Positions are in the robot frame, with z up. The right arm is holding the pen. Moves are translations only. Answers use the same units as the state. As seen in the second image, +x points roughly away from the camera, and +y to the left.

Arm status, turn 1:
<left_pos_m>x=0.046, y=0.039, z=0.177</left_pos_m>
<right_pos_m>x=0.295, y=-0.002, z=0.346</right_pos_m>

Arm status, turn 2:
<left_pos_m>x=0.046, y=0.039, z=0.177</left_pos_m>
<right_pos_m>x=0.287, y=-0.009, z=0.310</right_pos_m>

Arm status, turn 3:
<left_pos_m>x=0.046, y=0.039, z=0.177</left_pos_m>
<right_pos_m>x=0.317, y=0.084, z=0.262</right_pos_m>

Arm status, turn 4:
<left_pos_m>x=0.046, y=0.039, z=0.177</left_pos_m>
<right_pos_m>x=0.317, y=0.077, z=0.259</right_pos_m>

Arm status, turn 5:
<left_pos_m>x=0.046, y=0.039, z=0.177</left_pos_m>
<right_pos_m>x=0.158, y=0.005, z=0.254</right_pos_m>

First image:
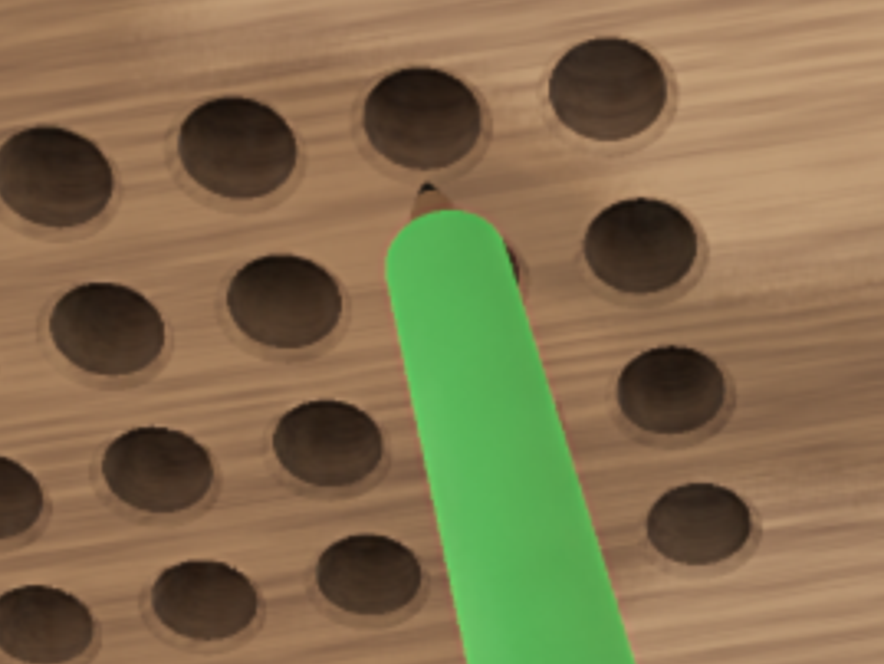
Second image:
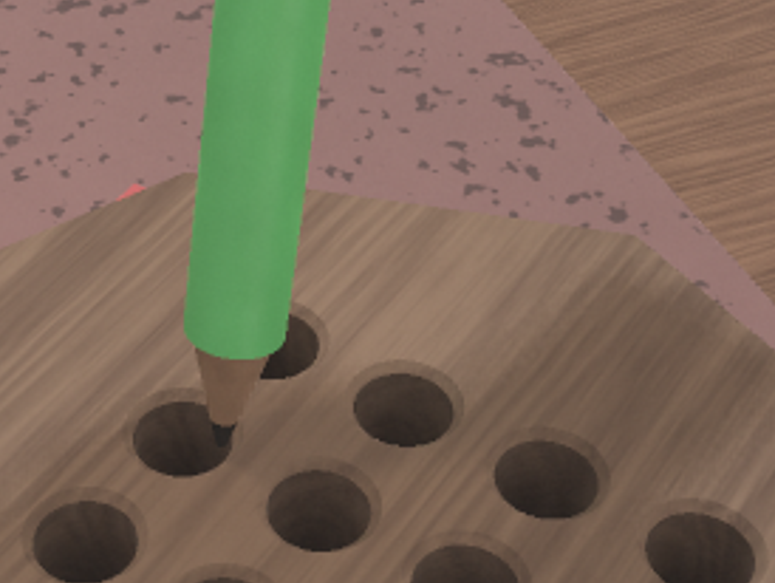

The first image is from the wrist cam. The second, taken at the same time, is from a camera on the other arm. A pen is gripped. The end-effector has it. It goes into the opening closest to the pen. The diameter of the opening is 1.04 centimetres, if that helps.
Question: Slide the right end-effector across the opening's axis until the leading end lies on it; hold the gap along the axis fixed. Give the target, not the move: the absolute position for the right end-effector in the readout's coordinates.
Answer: x=0.162, y=0.008, z=0.254
